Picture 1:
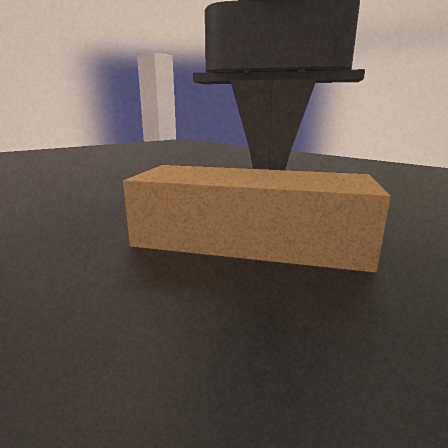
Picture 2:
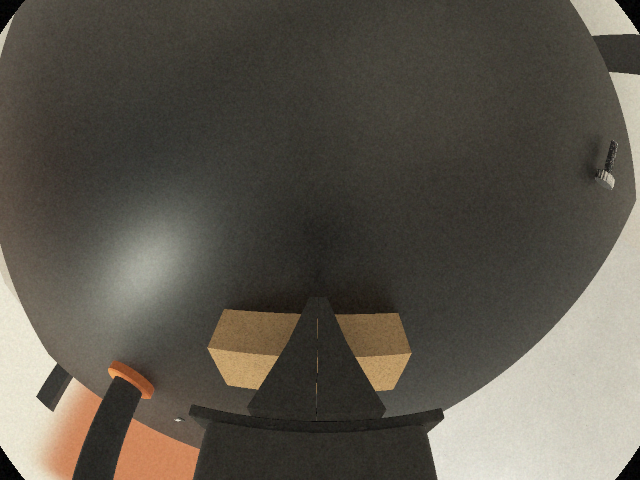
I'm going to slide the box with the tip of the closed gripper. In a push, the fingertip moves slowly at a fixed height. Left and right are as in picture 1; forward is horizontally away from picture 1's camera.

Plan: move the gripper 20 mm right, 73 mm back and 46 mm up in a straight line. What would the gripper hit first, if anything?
The box
